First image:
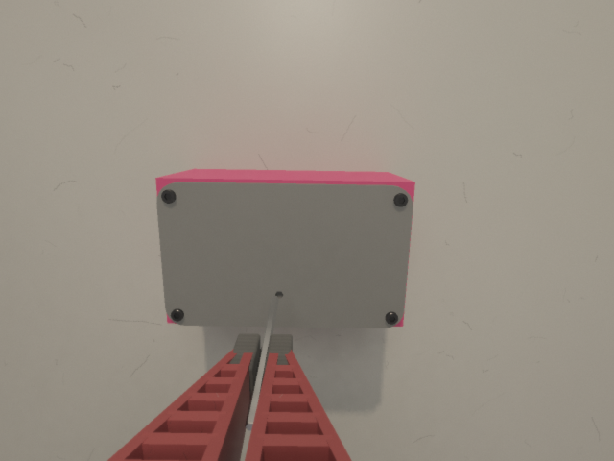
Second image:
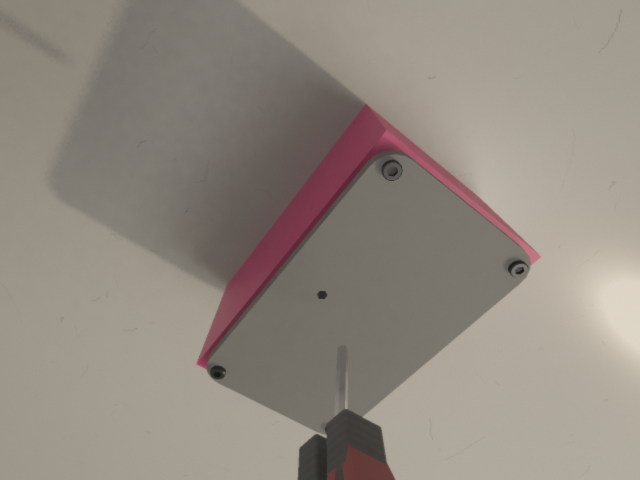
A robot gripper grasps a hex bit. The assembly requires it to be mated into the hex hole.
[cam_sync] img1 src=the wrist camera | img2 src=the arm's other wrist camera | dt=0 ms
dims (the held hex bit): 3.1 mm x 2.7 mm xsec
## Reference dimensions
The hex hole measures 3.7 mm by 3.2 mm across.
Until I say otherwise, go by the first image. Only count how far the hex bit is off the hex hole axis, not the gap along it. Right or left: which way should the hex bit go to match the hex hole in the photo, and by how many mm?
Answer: Right, 1.4 mm

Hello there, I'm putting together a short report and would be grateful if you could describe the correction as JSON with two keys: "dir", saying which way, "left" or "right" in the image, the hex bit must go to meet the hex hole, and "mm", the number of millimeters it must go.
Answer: {"dir": "right", "mm": 1.4}

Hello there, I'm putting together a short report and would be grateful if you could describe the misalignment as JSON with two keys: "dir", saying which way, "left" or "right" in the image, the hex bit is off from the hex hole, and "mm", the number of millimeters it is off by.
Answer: {"dir": "left", "mm": 1.4}

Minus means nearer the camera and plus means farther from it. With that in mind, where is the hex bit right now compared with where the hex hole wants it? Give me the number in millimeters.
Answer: -7.1 mm

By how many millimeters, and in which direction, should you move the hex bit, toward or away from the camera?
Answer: 7.1 mm away from the camera

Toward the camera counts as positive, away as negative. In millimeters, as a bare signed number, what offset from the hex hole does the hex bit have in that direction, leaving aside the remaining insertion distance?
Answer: 7.1

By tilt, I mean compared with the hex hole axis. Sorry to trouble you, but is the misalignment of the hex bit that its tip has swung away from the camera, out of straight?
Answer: No

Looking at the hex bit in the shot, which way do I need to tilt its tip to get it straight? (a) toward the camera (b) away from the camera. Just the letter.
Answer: b
